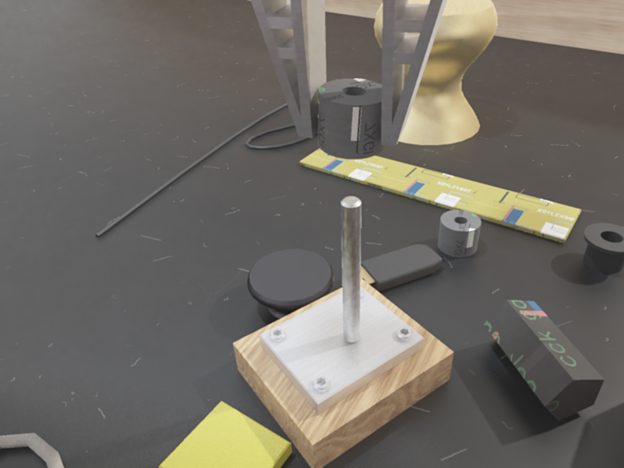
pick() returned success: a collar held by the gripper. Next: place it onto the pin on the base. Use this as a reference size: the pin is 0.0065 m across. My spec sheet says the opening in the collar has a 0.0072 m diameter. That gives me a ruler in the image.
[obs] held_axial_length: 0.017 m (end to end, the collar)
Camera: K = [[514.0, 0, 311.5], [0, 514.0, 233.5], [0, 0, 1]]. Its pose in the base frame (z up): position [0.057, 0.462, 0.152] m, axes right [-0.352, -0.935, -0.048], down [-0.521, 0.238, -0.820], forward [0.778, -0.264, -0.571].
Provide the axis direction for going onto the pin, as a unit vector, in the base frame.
[0.00, 0.00, -1.00]
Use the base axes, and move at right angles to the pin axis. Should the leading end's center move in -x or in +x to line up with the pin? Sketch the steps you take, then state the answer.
Move right ≈ 0.0 mm, along [-0.41, -0.91, 0.00]
Move away from the camera ≈ -6.6 mm, along [0.91, -0.41, 0.00]
x: 0.0 × -0.41 + -6.6 × 0.91 = -6.0 mm
=> -x
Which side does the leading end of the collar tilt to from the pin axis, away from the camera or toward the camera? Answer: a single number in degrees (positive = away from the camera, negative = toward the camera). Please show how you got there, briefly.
Leading end at [350, 144]
10 mm back along its center line: [352, 114]
If it were straight, that would be at [350, 113]
The difference has a component of 0.3 px toward the camera
At about 1.26 px/mm, that's 0.3 / 1.26 = 0.2 mm
Its upper end leans asin(0.2 / 10) = 1° that way, so its leading end points away from the camera
=> 1
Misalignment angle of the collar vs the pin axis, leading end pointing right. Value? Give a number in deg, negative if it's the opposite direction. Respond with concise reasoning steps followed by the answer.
Leading end at [350, 144]
10 mm back along its center line: [352, 114]
If it were straight, that would be at [350, 113]
The difference has a component of 2.1 px right
At about 3.3 px/mm, that's 2.1 / 3.3 = 0.6 mm
Its upper end leans asin(0.6 / 10) = 3° that way, so its leading end points left
=> -3
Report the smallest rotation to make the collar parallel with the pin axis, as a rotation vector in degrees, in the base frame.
[-3, 3, 0]
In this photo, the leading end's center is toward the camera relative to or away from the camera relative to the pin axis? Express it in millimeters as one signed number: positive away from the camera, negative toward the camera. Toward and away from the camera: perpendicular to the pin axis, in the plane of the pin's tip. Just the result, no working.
6.6
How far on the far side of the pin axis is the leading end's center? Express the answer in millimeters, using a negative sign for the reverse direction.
6.6
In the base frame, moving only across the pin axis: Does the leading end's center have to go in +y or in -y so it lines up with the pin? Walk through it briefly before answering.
Move right ≈ 0.0 mm, along [-0.41, -0.91, 0.00]
Move away from the camera ≈ -6.6 mm, along [0.91, -0.41, 0.00]
y: 0.0 × -0.91 + -6.6 × -0.41 = 2.7 mm
=> +y
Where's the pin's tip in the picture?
[350, 200]
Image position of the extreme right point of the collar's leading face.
[384, 145]
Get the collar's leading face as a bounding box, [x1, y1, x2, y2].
[317, 129, 384, 160]
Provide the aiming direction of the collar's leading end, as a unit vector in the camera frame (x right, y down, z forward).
[-0.01, 0.80, 0.60]
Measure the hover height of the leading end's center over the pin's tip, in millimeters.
16.6 mm
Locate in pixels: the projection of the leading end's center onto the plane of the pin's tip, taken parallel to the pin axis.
[350, 189]
